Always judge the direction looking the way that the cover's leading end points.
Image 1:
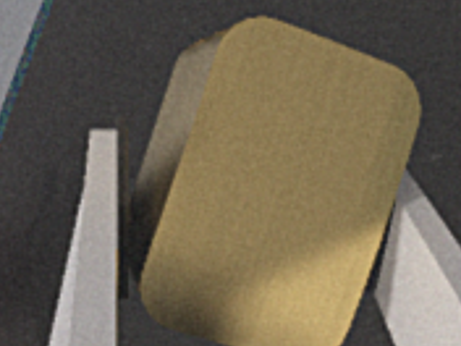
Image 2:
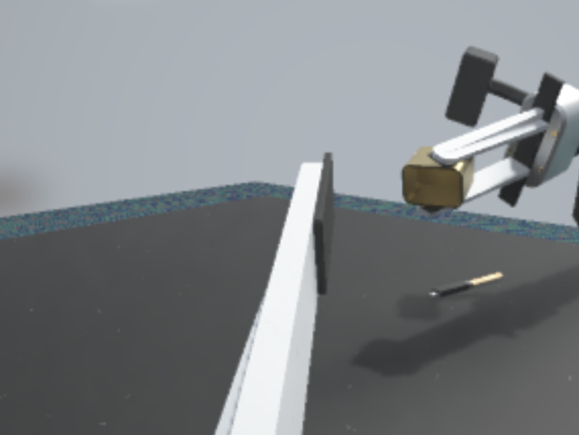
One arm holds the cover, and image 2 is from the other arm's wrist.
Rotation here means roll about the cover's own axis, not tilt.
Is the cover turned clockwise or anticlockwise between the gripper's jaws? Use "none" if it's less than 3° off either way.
clockwise
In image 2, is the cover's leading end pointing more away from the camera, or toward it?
toward
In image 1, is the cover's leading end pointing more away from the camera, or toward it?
away
